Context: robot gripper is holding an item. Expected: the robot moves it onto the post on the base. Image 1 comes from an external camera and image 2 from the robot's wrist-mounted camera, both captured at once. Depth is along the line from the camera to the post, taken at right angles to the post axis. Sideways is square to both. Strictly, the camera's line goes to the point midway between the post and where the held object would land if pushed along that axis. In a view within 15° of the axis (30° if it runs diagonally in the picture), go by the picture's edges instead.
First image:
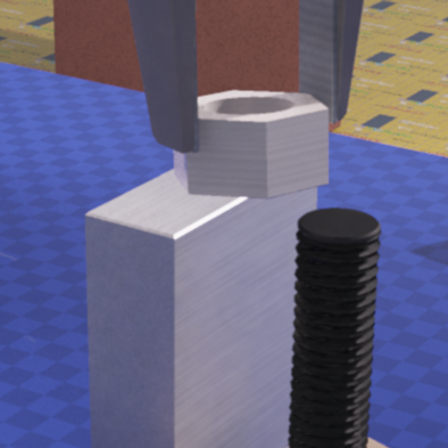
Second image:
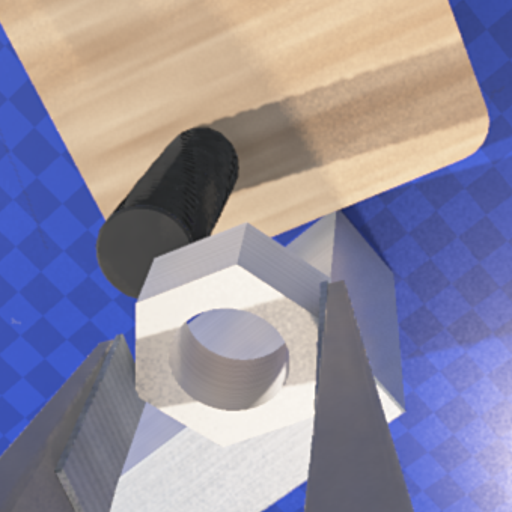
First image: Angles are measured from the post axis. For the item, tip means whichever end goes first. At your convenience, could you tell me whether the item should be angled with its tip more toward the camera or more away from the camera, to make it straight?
Away

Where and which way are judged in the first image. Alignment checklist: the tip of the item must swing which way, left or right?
left

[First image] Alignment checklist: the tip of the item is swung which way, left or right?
right

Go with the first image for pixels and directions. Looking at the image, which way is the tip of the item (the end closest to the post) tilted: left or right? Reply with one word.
right

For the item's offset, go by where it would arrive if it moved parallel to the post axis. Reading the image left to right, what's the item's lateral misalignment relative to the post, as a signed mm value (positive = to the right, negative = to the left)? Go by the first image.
-20.6 mm

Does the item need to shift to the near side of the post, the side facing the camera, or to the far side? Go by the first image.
near

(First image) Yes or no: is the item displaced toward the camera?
No
